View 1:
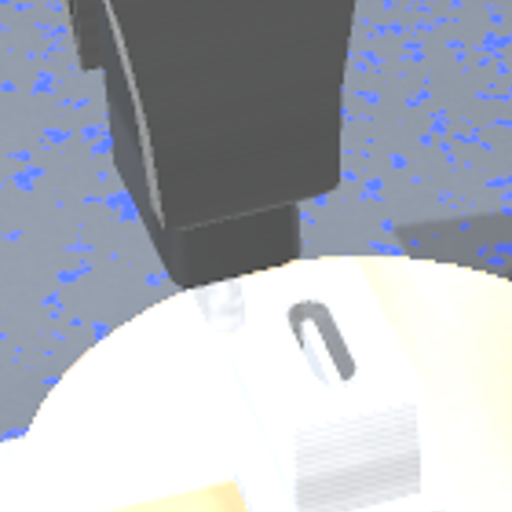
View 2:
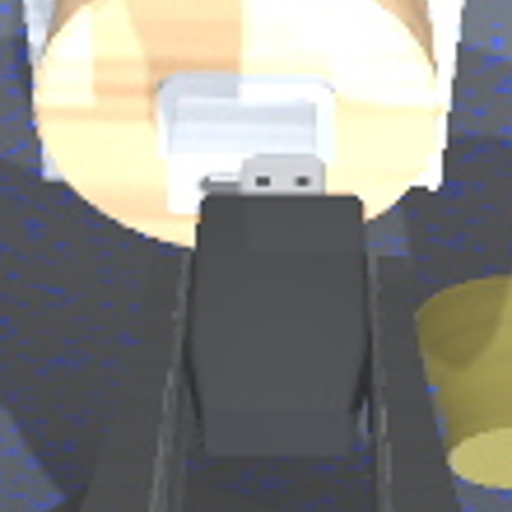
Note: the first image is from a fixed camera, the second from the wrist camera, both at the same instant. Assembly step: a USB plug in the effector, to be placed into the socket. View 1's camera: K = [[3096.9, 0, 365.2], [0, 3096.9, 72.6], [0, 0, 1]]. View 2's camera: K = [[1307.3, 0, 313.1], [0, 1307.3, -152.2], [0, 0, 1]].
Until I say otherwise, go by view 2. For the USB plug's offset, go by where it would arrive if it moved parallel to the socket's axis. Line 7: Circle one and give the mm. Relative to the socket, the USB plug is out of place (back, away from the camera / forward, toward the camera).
Forward, toward the camera, 6 mm
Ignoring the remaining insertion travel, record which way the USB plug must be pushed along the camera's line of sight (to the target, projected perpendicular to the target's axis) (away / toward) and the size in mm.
Away, 6 mm
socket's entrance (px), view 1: (321, 341)
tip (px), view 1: (213, 297)
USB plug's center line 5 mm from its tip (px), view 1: (208, 236)
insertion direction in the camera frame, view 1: [0.04, 0.82, 0.57]
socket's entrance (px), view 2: (242, 186)
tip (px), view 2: (283, 164)
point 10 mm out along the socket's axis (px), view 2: (237, 267)
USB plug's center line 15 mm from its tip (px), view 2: (280, 293)
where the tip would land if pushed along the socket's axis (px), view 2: (283, 146)
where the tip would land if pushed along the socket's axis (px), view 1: (215, 324)
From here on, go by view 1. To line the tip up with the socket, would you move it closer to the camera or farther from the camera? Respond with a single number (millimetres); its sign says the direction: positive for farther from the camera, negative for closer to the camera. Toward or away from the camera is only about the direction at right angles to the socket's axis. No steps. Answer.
-3
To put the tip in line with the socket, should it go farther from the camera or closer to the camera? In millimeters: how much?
3 mm closer
